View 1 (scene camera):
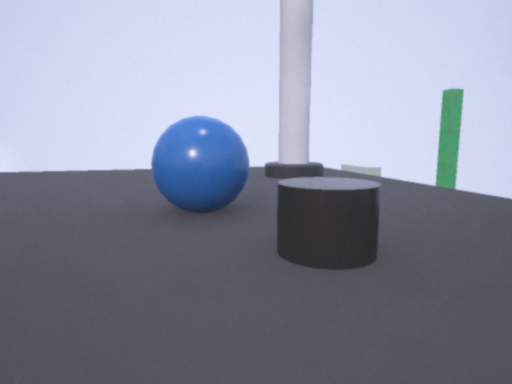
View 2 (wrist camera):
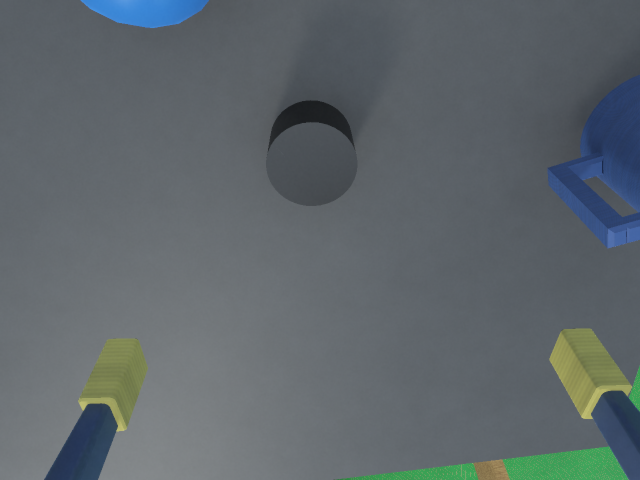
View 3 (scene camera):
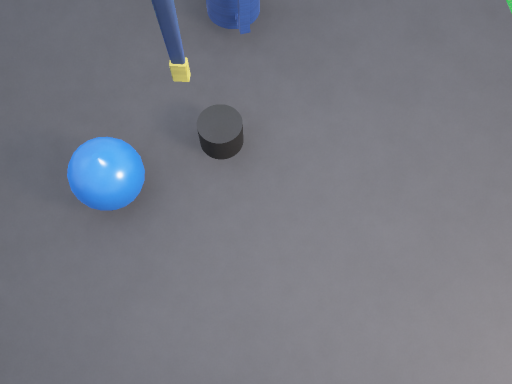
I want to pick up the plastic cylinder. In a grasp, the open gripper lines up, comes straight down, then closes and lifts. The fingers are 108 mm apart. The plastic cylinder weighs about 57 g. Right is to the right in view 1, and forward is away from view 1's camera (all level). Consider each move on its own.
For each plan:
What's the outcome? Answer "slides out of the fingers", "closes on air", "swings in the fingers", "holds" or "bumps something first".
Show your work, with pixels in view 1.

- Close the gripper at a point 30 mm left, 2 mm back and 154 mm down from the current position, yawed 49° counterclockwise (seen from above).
Open fingertips: [208, 232] and [324, 196]
Their height above the table: 19 mm
Way in: clear.
The fingers overlap it by 16 mm from their tips.
They meet a corner or a slope.
That's too steep for friction to hold.
Answer: slides out of the fingers

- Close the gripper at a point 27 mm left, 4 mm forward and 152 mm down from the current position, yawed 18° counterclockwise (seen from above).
Open fingertips: [184, 211] and [364, 197]
Their height above the table: 21 mm
Way in: clear.
The fingers overlap it by 14 mm from their tips.
They meet a corner or a slope.
That's too steep for friction to hold.
Answer: slides out of the fingers

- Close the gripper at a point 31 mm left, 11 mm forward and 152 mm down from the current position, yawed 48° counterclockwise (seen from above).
Open fingertips: [208, 219] and [320, 190]
Their height above the table: 21 mm
Way in: clear.
Between the pads: nothing. They close 5 mm to the side of it.
Answer: closes on air

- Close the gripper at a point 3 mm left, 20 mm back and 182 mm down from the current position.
Open fingertips: [225, 276] and [443, 269]
Their height above the table: -9 mm
Way in: a finger hits the table at [439, 250].
Answer: bumps something first
